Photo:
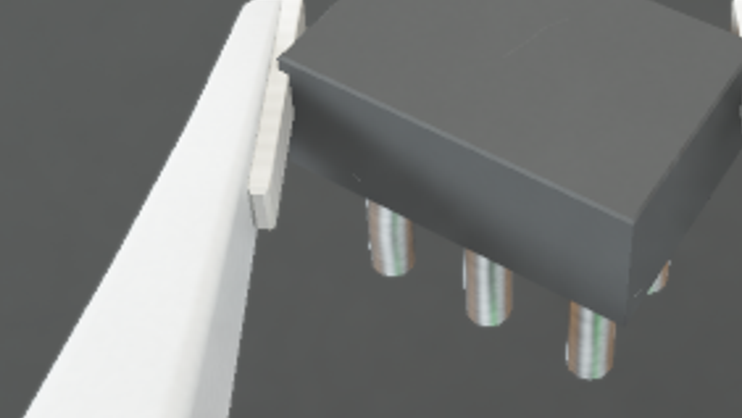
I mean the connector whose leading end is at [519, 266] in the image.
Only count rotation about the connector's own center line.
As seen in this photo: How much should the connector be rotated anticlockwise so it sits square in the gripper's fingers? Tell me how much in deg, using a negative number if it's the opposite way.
31
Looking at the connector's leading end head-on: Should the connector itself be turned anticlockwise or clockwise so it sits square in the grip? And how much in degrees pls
clockwise, 31°
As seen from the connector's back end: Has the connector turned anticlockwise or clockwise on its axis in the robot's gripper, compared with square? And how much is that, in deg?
clockwise, 31°
